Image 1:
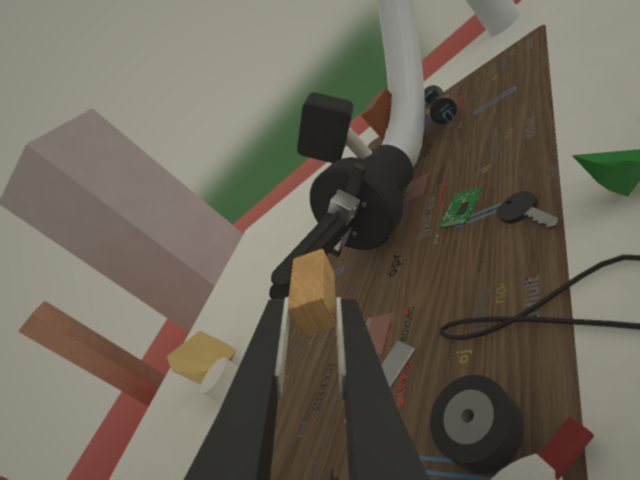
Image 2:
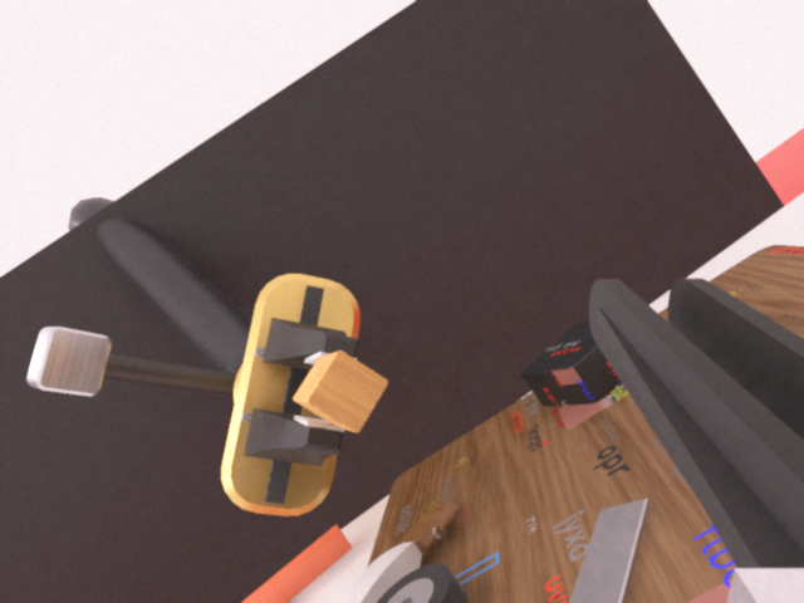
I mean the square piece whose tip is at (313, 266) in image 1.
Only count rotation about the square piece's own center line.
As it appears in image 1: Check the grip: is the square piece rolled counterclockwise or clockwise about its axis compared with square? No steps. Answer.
Counterclockwise
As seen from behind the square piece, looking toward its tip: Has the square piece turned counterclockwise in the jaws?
Yes
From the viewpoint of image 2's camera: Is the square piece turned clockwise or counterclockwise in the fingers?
Clockwise
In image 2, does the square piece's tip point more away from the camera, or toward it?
Toward
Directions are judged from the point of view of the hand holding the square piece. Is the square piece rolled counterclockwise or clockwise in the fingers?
Counterclockwise
